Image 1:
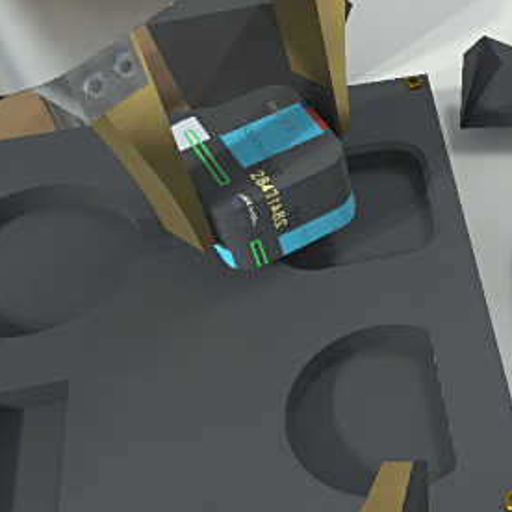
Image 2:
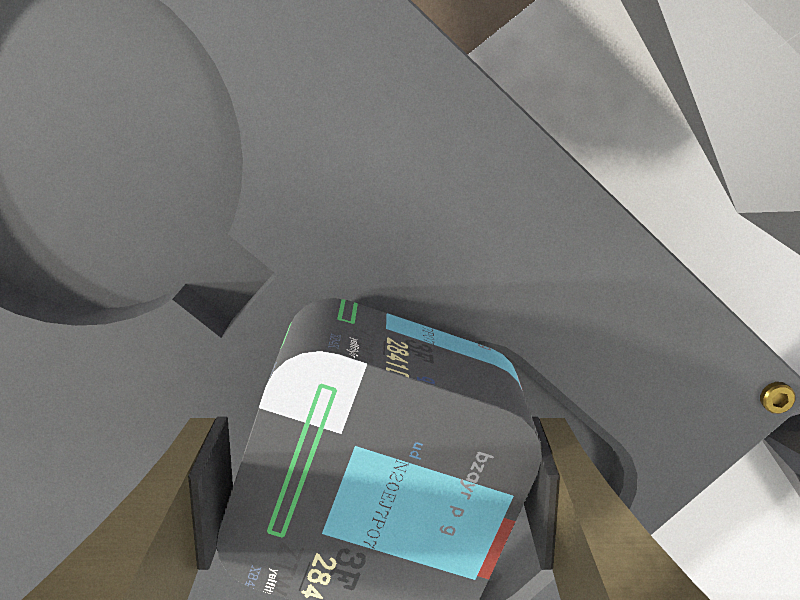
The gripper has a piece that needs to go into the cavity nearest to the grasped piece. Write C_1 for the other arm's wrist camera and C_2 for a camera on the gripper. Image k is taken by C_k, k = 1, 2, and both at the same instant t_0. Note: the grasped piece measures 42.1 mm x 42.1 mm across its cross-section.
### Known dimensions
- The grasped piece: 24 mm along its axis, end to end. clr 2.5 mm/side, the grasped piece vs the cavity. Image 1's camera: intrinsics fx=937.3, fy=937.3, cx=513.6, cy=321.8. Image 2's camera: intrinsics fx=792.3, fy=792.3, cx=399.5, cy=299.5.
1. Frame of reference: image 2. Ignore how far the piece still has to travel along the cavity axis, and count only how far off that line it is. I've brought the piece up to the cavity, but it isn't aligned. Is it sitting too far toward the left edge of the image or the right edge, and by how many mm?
The left edge, 17 mm
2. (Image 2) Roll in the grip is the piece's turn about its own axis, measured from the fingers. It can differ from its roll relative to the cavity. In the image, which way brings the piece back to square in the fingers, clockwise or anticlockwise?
anticlockwise
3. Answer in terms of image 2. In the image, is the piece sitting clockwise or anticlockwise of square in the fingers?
clockwise
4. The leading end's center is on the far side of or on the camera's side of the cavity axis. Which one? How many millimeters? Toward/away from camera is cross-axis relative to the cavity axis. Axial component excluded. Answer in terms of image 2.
camera's side, 17 mm
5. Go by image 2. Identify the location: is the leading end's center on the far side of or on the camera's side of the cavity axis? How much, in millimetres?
camera's side, 17 mm
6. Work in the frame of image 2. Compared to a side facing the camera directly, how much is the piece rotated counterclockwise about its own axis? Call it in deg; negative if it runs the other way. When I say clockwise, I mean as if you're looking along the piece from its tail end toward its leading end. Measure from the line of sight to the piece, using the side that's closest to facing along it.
-16
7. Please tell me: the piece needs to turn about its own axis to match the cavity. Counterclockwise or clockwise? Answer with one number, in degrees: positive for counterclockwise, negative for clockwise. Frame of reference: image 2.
-22
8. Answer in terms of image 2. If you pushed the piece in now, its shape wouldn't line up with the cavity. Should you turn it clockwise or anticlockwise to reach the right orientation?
Turn it clockwise.
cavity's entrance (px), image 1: (353, 201)
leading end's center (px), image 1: (271, 204)
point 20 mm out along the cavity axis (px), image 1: (342, 153)
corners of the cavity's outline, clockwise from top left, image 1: (272, 163), (416, 139), (440, 243), (282, 271)
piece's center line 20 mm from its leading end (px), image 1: (255, 155)
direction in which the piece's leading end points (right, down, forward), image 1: [0.02, 0.60, 0.80]
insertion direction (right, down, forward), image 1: [0.02, 0.60, 0.80]
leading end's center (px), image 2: (379, 427)
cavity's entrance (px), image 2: (476, 490)
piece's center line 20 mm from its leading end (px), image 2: (376, 487)
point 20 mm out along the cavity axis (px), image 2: (486, 555)
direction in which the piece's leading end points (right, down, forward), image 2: [0.00, -0.32, 0.95]
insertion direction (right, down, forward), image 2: [0.00, -0.32, 0.95]
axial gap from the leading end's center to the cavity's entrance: 5 mm
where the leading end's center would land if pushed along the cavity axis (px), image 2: (380, 415)
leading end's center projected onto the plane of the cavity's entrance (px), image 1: (274, 215)
